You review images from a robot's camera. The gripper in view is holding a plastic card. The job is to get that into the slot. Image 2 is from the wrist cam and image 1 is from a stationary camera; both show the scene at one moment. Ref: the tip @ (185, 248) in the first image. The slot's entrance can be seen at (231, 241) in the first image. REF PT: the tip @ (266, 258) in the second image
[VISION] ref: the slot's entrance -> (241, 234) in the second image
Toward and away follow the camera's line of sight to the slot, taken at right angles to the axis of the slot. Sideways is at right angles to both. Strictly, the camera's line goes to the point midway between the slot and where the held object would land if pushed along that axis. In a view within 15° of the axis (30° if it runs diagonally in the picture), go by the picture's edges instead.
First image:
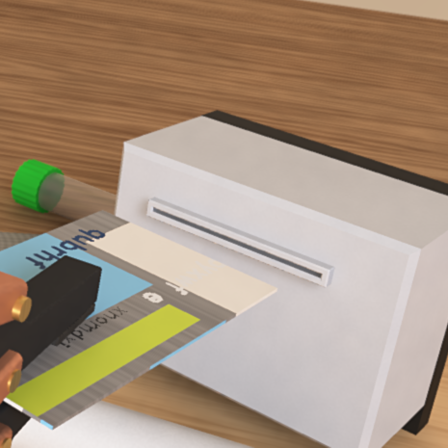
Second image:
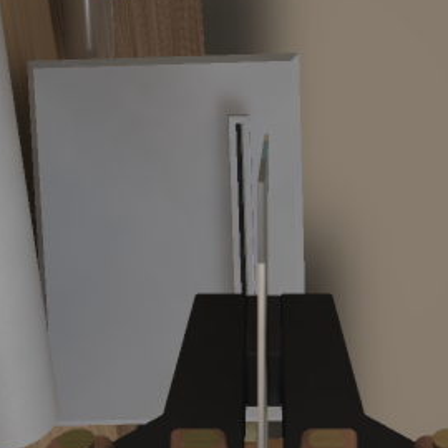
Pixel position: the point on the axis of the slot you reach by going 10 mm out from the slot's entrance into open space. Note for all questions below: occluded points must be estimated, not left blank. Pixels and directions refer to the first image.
(212, 251)

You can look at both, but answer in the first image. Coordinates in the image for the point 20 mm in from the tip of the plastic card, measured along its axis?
(140, 270)

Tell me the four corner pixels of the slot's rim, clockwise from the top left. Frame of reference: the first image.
(155, 209), (317, 273), (316, 277), (154, 213)

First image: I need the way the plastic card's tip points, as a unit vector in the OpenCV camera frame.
[0.64, -0.25, 0.72]

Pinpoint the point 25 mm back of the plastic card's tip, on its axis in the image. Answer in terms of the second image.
(265, 284)

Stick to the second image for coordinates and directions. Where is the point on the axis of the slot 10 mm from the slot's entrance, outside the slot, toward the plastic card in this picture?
(240, 242)

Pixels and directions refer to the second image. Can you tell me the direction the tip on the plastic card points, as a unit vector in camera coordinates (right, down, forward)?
[0.01, -0.12, 0.99]

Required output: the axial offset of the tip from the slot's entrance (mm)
27

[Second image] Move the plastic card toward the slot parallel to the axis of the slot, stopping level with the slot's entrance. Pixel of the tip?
(267, 237)

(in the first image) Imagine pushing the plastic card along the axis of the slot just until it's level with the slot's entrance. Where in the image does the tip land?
(238, 222)

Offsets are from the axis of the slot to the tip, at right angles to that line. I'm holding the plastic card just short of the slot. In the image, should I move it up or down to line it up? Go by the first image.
down

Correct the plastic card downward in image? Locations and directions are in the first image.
Yes

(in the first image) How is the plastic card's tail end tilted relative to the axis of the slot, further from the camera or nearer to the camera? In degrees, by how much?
0.0°

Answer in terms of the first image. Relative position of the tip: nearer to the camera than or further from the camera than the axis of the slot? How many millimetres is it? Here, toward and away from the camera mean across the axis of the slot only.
5 mm nearer

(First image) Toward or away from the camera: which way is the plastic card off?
Toward the camera

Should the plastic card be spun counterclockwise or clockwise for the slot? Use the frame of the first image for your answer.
Counterclockwise

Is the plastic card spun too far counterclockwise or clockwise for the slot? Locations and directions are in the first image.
Clockwise
